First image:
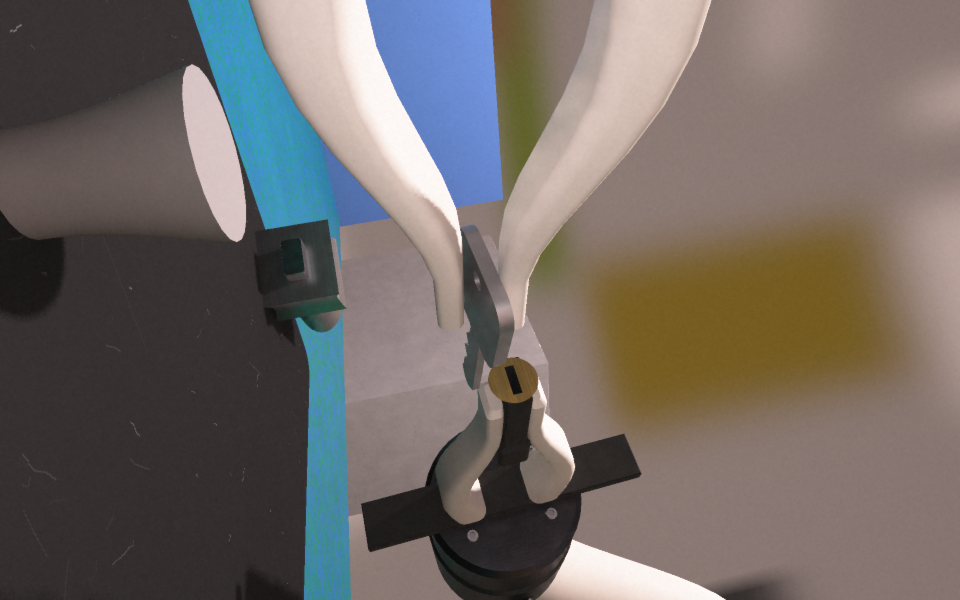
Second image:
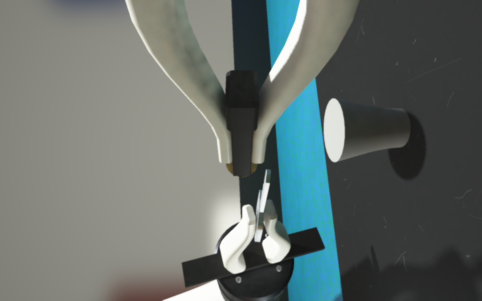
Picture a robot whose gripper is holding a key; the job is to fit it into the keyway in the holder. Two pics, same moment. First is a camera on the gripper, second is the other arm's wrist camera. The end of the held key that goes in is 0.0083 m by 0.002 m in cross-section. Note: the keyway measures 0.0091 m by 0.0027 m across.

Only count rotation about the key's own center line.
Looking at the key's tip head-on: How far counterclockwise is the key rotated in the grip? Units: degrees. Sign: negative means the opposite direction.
-20
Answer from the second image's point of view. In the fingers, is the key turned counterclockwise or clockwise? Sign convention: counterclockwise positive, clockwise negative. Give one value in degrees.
-20
